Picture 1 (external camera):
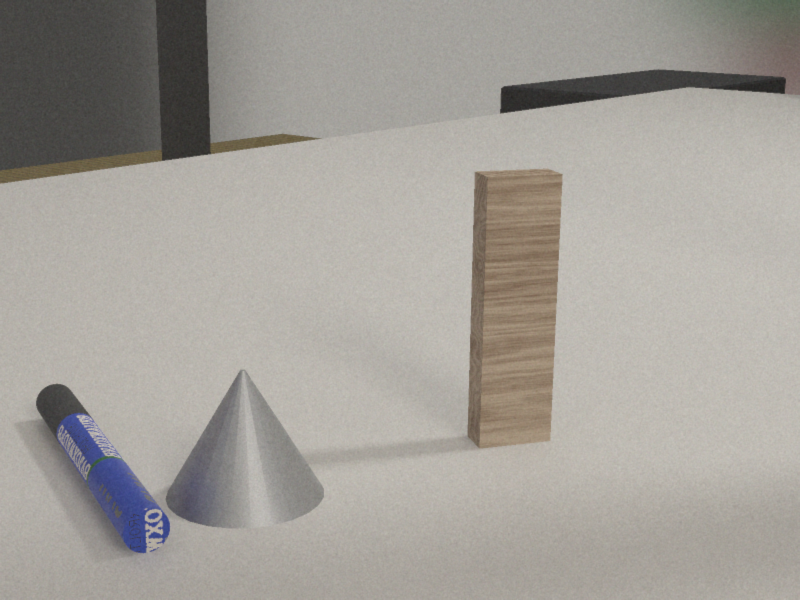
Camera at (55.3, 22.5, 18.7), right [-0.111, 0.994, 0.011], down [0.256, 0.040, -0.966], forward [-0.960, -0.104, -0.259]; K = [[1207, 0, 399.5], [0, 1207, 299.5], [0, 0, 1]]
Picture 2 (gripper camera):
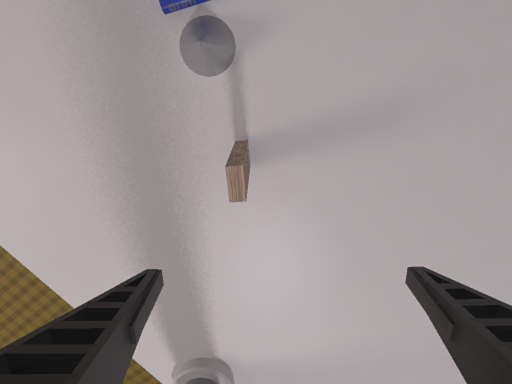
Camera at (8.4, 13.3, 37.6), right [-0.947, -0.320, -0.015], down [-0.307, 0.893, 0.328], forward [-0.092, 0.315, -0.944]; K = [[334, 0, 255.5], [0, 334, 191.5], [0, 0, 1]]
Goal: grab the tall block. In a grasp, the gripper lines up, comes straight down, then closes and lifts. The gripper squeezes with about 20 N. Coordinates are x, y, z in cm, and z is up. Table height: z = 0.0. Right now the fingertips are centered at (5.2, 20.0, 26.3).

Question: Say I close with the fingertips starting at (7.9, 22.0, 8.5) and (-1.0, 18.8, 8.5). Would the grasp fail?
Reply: Yes
